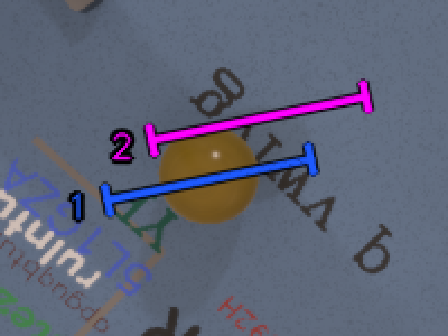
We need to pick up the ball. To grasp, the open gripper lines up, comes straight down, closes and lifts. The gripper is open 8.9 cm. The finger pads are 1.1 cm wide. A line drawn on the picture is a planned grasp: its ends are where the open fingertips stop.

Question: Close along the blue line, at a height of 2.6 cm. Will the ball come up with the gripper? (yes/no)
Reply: yes
